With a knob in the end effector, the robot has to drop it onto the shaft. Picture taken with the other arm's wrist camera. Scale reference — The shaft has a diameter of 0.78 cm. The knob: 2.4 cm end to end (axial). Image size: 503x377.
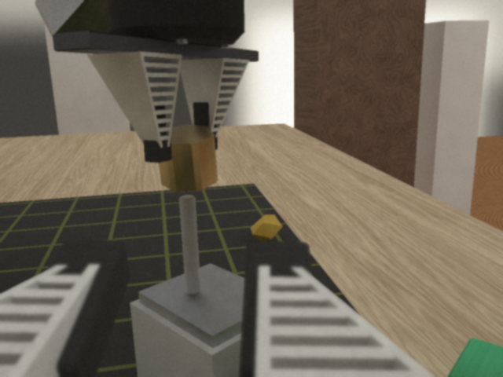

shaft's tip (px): (187, 196)
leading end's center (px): (190, 180)
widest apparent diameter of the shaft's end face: 12 px
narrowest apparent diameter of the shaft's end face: 3 px
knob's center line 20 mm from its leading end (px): (185, 141)
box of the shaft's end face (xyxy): [181, 194, 192, 198]
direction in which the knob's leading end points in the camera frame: [0.05, 0.89, 0.45]
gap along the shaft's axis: 8.2 mm
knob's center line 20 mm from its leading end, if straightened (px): (187, 139)
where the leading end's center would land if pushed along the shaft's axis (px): (191, 196)
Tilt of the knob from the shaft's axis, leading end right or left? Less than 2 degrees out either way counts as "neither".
right
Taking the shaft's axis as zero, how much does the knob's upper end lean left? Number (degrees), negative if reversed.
2.8
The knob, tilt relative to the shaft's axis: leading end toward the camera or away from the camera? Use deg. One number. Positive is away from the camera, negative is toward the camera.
10.6
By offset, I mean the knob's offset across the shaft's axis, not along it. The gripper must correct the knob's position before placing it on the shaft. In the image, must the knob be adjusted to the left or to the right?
To the left
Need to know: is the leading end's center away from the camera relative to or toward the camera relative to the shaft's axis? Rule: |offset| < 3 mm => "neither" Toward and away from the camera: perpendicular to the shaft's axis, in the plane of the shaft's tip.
neither
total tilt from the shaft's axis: 10.9 degrees
